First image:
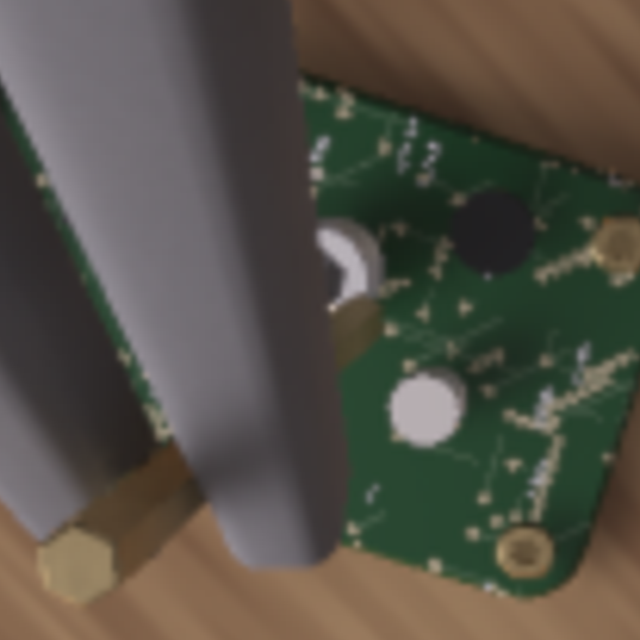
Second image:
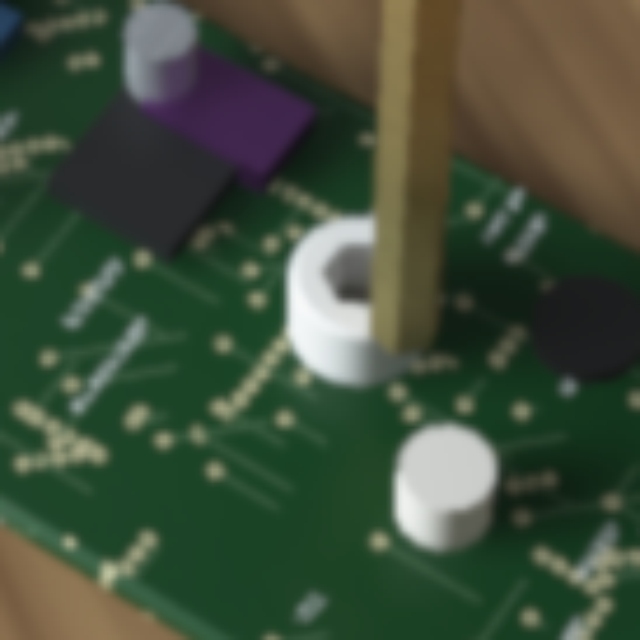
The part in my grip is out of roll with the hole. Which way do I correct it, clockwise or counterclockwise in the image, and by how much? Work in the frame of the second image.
Clockwise, by 19°.
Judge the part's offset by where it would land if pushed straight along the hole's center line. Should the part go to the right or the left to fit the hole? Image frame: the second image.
It should go to the left.
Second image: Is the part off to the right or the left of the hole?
It's off to the right.
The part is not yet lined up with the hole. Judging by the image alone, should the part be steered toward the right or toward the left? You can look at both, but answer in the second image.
Toward the left
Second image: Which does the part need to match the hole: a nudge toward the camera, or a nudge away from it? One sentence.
It needs a nudge away from the camera.
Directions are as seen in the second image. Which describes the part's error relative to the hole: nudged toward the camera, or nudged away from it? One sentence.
It's nudged toward the camera.
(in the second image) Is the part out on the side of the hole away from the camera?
No
